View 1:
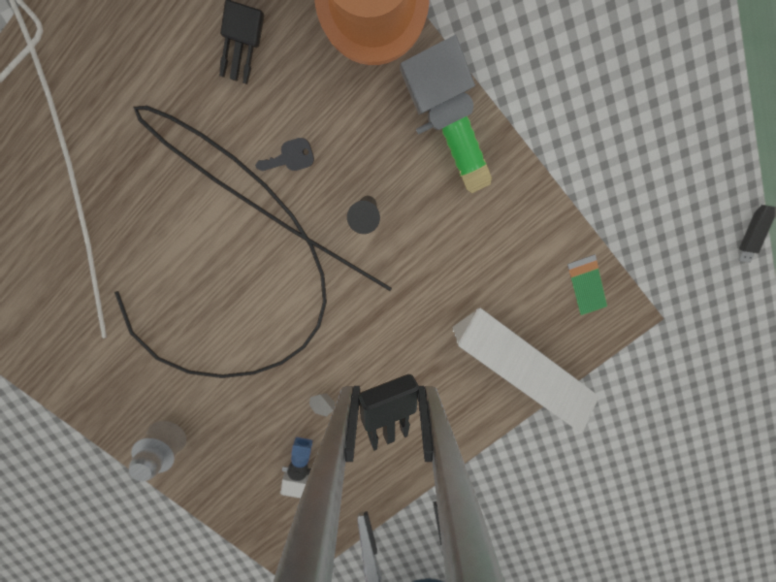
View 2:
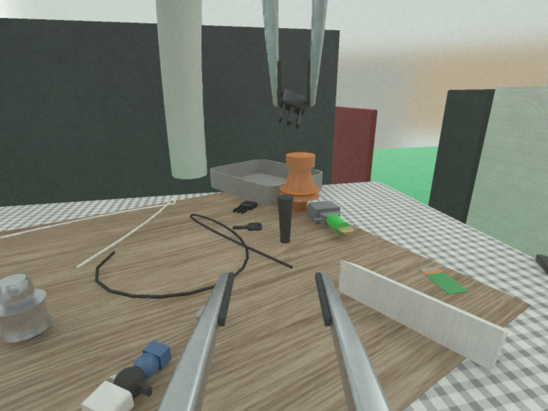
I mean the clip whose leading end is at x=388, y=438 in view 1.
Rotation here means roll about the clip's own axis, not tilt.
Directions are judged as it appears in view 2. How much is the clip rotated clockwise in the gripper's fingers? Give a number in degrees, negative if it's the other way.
24
